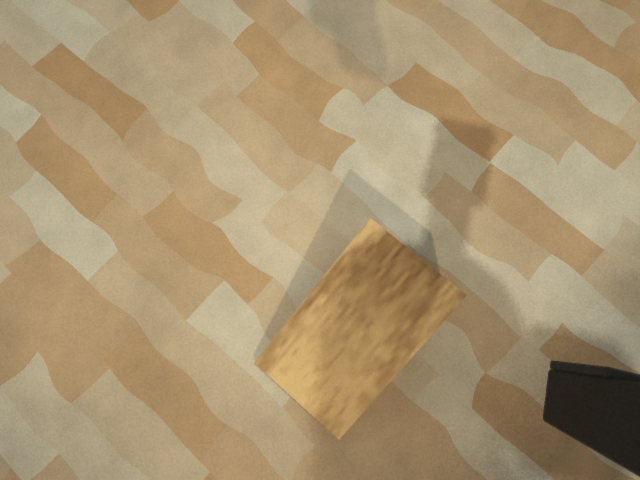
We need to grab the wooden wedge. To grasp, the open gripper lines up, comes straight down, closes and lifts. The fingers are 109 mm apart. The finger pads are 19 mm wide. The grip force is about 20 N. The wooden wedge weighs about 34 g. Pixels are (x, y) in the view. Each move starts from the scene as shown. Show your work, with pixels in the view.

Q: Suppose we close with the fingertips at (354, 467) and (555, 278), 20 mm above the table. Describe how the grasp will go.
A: Way in: clear.
Between the pads: nothing. They close 6 mm to the side of it.
Answer: The fingers miss it, and close on air.

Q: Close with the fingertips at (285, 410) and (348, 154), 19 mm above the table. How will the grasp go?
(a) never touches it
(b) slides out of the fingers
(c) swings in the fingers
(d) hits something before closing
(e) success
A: Way in: clear.
The fingers overlap it by 6 mm from their tips.
They meet a corner or a slope.
That's too steep for friction to hold.
Answer: b

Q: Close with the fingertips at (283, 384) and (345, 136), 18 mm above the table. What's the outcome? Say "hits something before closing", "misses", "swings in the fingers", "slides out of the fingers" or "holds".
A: Way in: clear.
The fingers overlap it by 4 mm from their tips.
They meet a corner or a slope.
That's too steep for friction to hold.
Answer: slides out of the fingers
